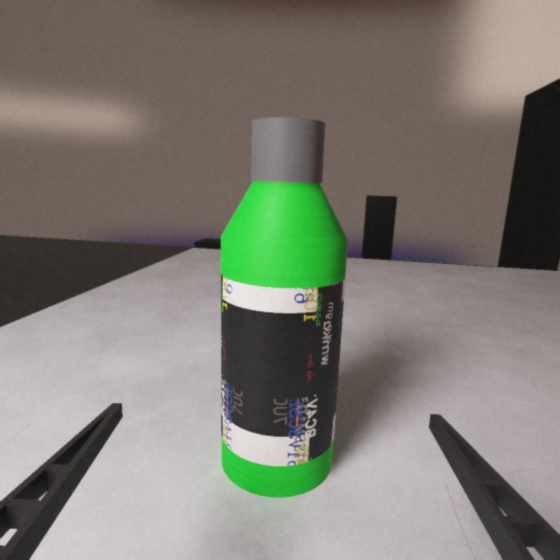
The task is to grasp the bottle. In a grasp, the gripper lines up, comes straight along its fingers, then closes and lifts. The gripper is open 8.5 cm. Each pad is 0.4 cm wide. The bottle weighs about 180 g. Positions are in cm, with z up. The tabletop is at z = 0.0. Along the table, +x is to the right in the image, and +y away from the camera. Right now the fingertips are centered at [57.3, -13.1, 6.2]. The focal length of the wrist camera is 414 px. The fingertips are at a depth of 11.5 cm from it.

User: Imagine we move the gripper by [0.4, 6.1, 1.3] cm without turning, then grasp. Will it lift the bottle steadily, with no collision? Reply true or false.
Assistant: true

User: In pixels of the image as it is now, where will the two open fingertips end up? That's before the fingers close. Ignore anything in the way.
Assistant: [186, 301] and [392, 308]

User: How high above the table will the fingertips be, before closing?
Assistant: 7.5 cm
